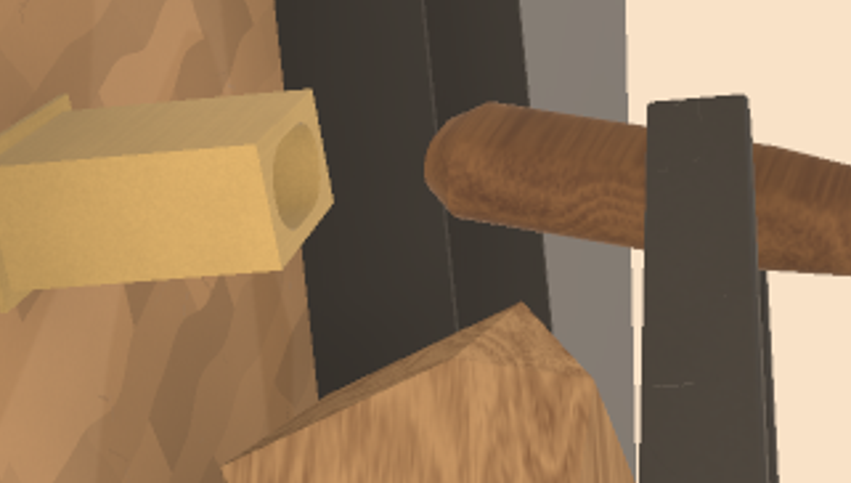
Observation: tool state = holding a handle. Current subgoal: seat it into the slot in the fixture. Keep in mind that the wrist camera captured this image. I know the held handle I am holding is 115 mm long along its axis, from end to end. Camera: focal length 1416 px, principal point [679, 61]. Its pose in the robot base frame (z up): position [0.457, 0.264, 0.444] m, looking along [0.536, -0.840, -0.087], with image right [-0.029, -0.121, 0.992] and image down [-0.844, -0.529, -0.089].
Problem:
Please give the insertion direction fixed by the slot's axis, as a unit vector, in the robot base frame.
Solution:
[0.00, 0.00, -1.00]

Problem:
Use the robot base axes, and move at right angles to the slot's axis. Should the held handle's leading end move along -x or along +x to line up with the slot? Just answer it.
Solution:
+x

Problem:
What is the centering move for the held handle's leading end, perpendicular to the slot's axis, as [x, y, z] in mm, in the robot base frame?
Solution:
[12.1, -23.9, 0.0]

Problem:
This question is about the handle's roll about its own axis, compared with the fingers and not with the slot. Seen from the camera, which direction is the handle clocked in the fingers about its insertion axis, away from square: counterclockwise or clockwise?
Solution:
clockwise

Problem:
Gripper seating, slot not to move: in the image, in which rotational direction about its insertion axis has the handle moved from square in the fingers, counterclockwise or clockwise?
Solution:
Clockwise

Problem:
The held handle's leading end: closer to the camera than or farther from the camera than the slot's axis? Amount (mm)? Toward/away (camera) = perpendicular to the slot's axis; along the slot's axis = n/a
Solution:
26.8 mm closer

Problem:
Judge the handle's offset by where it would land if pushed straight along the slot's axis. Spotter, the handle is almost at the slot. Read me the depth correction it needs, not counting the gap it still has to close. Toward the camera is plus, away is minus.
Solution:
-26.8 mm

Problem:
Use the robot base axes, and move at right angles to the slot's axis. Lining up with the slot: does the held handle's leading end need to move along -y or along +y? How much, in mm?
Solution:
23.9 mm -y

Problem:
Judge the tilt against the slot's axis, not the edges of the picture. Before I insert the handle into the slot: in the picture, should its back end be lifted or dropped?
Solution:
Lifted

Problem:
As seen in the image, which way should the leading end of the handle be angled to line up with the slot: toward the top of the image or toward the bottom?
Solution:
bottom

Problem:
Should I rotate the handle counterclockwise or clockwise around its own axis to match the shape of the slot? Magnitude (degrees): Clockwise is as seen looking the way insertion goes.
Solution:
11° clockwise

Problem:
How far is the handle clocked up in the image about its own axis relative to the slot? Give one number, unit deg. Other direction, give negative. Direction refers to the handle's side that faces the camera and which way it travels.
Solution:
-11

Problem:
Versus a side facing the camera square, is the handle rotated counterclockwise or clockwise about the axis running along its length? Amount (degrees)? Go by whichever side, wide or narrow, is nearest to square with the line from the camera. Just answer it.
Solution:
34° counterclockwise

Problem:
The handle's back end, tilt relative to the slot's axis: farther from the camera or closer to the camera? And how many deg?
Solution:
7° closer

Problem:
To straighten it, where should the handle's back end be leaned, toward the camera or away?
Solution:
It should be leaned away from the camera.

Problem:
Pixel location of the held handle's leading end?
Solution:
[441, 153]

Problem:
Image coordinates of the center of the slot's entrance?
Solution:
[297, 175]

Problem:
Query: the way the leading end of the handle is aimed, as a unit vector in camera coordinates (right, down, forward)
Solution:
[-0.97, -0.14, 0.22]

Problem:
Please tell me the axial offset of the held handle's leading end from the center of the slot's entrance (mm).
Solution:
26.7

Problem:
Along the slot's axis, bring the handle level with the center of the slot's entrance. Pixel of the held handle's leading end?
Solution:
[212, 172]

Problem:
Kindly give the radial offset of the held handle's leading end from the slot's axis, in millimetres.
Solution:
26.8
